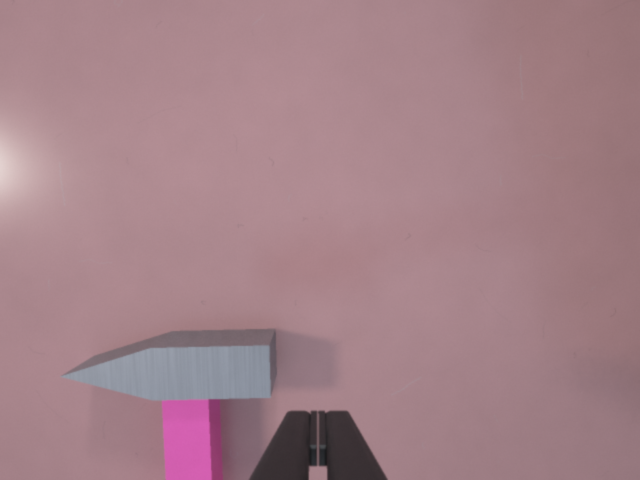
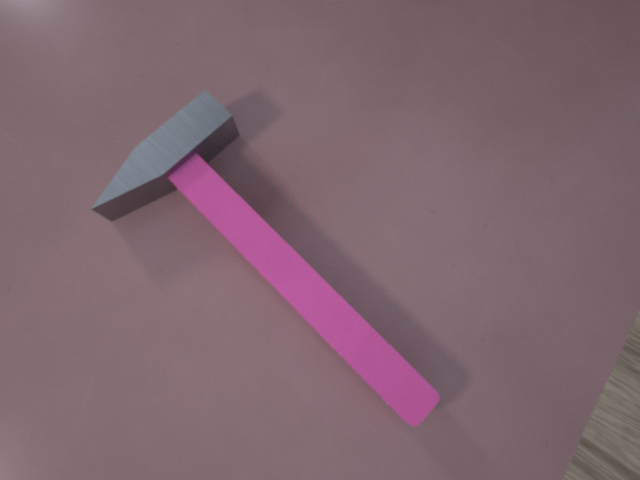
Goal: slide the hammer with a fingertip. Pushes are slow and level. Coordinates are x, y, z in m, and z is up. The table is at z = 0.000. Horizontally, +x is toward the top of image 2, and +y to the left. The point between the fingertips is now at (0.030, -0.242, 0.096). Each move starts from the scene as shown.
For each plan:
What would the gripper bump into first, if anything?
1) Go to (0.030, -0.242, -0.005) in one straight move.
The table
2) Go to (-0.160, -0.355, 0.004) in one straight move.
The hammer
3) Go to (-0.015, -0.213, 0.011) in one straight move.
The hammer
